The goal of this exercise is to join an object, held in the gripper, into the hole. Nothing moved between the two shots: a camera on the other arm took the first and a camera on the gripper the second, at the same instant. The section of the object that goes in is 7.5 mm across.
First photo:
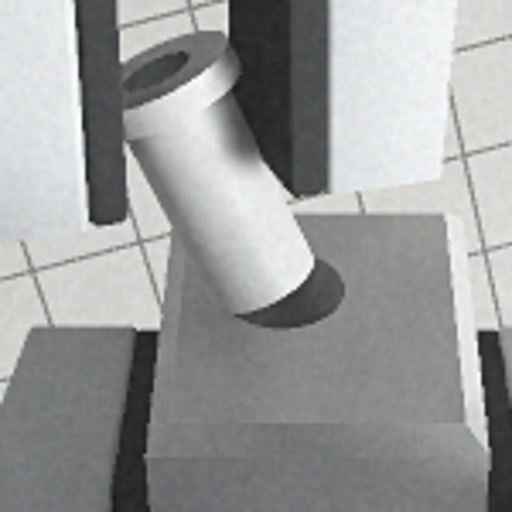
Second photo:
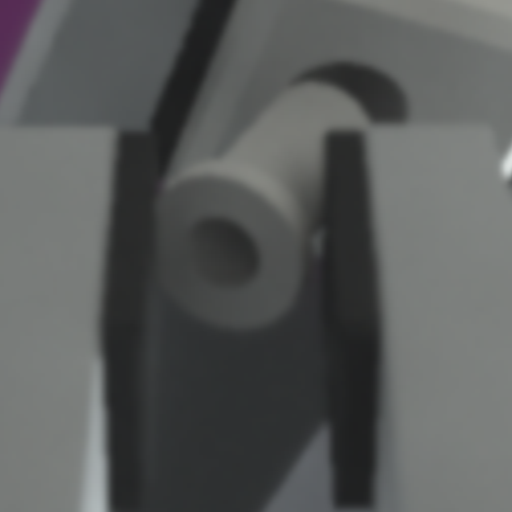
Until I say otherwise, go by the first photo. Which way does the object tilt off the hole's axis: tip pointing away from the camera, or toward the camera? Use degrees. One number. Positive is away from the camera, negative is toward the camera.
-10
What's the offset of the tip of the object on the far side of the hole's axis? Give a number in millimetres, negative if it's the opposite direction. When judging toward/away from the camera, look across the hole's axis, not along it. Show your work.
The first photo: tip at (262, 280), hole at (282, 289)
The second photo: tip at (319, 135), hole at (344, 110)
Let g be the gap along the axis, d the offset away from the first photo's camera, and s the offset to the right in the first photo
s ≈ -1.3 mm
In the first photo it looks 0.6 mm out along the axis: 0.79 g + 0.62 d = 0.6
In the second photo it looks 1.6 mm out along the axis: 0.68 g - 0.7 d + 0.22 s = 1.6
Solving: g = 1.6 mm, d = -1.1 mm
Answer: -1.1
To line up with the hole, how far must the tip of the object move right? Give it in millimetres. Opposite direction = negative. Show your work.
Tip at (262, 280), hole at (282, 289)
Gap along the axis ≈ 1.7 mm
Pushed straight in, it lands at (263, 299)
Its miss has a component of 19.2 px left
Scale that way ≈ 14.63 px/mm
Offset = 19.2 / 14.63 = 1.3 mm
Answer: 1.3
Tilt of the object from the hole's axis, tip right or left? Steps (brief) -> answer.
Tip at (262, 280)
10 mm back along its center line: (199, 157)
If it were straight, that would be at (260, 157)
The difference has a component of 60.9 px left
At about 15.46 px/mm, that's 60.9 / 15.46 = 3.9 mm
Its back end leans asin(3.9 / 10) = 23° that way, so its tip points right
Answer: Right
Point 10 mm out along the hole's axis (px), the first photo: (280, 168)
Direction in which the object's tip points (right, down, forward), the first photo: [0.40, 0.82, 0.41]
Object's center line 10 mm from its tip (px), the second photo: (263, 203)
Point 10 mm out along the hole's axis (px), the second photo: (342, 219)
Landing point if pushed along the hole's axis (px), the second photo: (320, 117)
